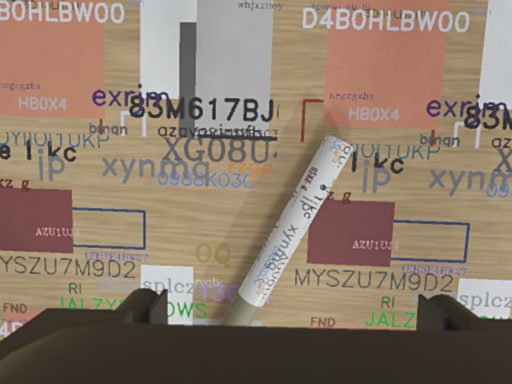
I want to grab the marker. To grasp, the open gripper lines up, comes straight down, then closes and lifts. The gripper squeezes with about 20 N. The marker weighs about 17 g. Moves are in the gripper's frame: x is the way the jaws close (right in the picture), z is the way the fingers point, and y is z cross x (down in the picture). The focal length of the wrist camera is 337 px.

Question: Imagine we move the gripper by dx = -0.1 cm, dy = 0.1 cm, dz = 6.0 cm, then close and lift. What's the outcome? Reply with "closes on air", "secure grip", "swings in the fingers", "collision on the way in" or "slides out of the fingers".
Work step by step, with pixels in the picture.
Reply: Open fingertips: (198, 259) and (362, 262)
Their height above the table: 2.0 cm
Way in: clear.
Between the pads: nothing. They close 0.4 cm short of it.
Answer: closes on air
